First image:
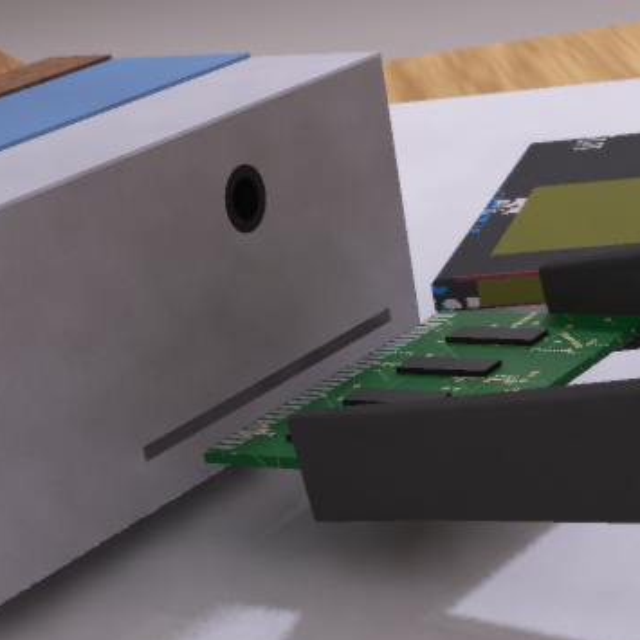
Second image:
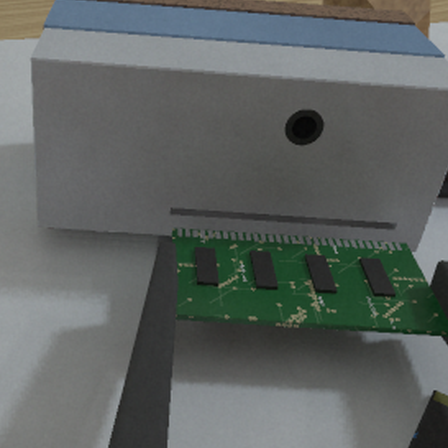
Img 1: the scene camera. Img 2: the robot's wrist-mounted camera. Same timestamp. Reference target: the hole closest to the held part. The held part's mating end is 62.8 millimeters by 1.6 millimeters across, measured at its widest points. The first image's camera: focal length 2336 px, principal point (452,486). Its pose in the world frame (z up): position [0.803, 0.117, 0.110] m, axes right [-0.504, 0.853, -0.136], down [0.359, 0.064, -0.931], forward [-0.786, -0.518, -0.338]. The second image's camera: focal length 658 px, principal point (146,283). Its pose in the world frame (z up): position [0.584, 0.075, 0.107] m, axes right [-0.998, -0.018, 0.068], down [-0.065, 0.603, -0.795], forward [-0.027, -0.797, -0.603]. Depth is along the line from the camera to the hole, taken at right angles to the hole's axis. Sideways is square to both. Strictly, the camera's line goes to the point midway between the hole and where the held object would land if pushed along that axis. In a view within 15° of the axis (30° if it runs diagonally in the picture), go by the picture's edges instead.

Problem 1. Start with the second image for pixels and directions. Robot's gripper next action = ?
It's lined up and straight, so guide it straight in.
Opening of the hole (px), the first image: (276,379)
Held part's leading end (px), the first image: (331,380)
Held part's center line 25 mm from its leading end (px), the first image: (480,388)
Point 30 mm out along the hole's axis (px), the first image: (451,387)
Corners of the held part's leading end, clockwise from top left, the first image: (206,448), (437,312), (438,322), (208,459)
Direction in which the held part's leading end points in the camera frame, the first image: [-0.85, -0.06, 0.52]
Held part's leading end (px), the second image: (289,237)
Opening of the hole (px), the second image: (283,218)
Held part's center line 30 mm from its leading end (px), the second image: (310,309)
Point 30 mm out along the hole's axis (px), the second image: (302,284)
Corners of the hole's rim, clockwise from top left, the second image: (172,207), (395,223), (392,229), (171,214)
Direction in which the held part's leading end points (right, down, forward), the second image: [0.02, -0.60, 0.80]
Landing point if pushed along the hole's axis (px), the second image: (284,218)
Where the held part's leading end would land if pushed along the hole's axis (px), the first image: (276,378)
